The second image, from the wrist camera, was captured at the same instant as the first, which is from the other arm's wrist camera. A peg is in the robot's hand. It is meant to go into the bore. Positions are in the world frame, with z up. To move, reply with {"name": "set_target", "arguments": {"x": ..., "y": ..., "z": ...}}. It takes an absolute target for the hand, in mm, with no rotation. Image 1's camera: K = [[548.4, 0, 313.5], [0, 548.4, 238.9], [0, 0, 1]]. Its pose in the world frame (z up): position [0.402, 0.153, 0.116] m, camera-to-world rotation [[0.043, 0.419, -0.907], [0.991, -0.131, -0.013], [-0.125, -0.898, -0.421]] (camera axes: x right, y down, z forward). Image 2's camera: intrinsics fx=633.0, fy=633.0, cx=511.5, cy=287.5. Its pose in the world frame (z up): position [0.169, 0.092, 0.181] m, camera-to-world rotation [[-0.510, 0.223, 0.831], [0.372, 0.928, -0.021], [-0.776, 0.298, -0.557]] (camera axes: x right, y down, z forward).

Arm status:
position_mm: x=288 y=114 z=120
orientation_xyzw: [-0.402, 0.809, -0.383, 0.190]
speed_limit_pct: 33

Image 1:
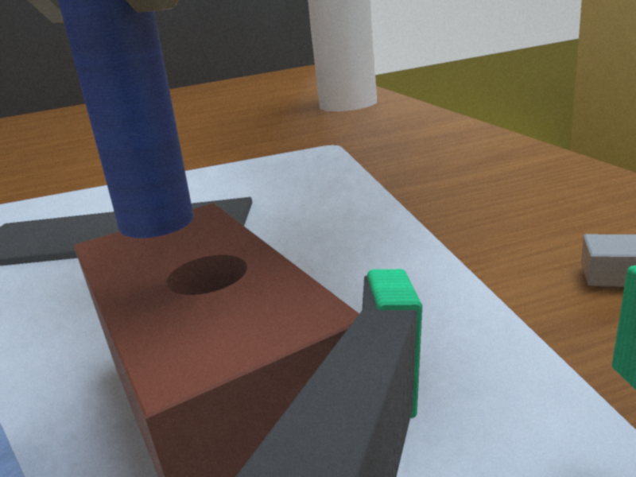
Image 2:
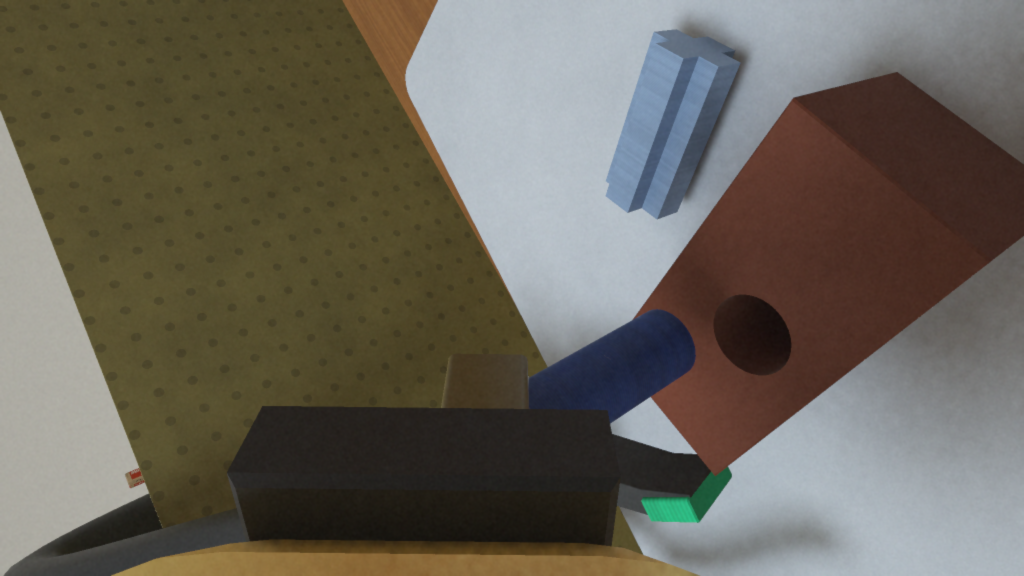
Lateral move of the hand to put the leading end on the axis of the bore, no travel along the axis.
{"name": "set_target", "arguments": {"x": 280, "y": 121, "z": 120}}
